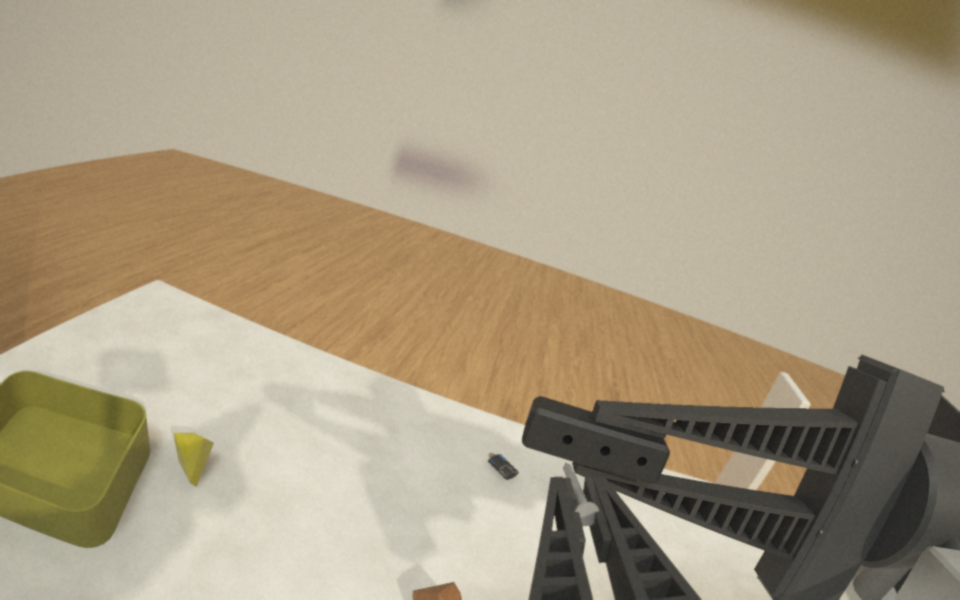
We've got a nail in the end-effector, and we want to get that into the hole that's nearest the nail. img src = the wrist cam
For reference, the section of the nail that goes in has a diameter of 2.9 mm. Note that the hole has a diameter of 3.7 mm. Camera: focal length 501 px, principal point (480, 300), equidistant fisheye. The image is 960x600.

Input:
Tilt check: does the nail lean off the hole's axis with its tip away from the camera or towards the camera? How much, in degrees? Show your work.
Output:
Tip at (565, 463)
30 mm back along its center line: (581, 501)
If it were straight, that would be at (564, 509)
The difference has a component of 6.8 px towards the camera
At about 3.28 px/mm, that's 6.8 / 3.28 = 2.1 mm
Its back end leans asin(2.1 / 30) = 4° that way, so its tip points away from the camera
Answer: away, 4 degrees

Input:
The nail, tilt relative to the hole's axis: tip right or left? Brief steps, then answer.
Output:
Tip at (565, 463)
30 mm back along its center line: (581, 501)
If it were straight, that would be at (564, 509)
The difference has a component of 16.9 px right
At about 3.84 px/mm, that's 16.9 / 3.84 = 4.4 mm
Its back end leans asin(4.4 / 30) = 8° that way, so its tip points left
Answer: left

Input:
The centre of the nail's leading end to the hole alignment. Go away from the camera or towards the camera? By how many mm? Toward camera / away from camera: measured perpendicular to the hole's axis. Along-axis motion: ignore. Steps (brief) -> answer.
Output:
Tip at (565, 463), hole at (567, 439)
Gap along the axis ≈ 14.0 mm
Pushed straight in, it lands at (565, 446)
Its miss has a component of 6.8 px away from the camera
Scale that way ≈ 2.69 px/mm
Offset = 6.8 / 2.69 = 2.5 mm
Answer: towards, 2.5 mm

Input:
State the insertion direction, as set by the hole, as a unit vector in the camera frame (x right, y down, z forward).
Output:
[0.17, -0.10, 0.98]

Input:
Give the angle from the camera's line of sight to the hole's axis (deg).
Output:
22 degrees

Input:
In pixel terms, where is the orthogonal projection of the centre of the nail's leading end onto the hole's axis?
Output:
(567, 456)
